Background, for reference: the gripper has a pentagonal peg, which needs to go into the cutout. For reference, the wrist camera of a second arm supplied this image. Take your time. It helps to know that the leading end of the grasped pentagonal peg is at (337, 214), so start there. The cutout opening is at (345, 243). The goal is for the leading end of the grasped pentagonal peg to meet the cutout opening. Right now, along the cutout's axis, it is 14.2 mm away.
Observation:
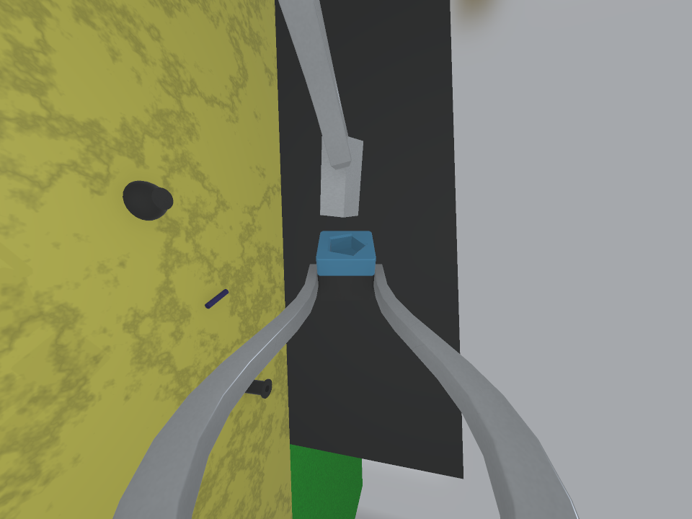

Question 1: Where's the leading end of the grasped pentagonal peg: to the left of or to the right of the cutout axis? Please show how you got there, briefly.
Tip at (337, 214), cutout at (345, 243)
Gap along the axis ≈ 14.2 mm
Pushed straight in, it lands at (338, 242)
Its miss has a component of 7.4 px to the left
Scale that way ≈ 2.19 px/mm
Offset = 7.4 / 2.19 = 3.4 mm
Answer: left
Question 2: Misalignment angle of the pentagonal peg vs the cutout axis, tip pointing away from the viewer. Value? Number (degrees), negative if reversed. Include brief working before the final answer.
If it were straight, the pentagonal peg would be seen about 64° from end-on
It's seen about 83° from end-on
Its back end leans 83 - 64 = 19° away from the viewer, so its tip points toward the viewer
Answer: -19
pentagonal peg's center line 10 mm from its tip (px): (339, 189)
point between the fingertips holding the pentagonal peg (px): (342, 159)
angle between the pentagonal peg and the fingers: 25°
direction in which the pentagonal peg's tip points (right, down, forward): [-0.06, 0.95, 0.30]
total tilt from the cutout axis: 19°
